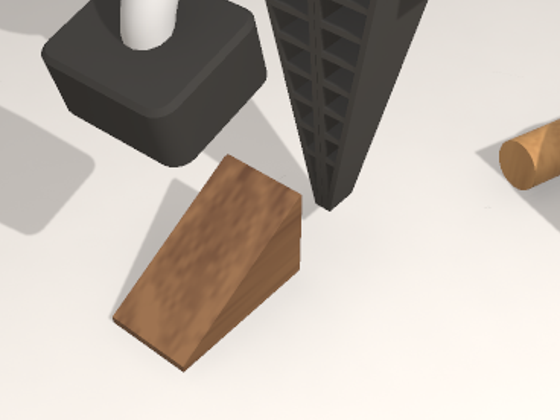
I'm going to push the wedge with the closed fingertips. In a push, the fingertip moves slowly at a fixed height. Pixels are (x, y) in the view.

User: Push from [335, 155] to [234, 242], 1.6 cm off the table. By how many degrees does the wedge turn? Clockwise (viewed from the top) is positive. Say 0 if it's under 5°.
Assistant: 0
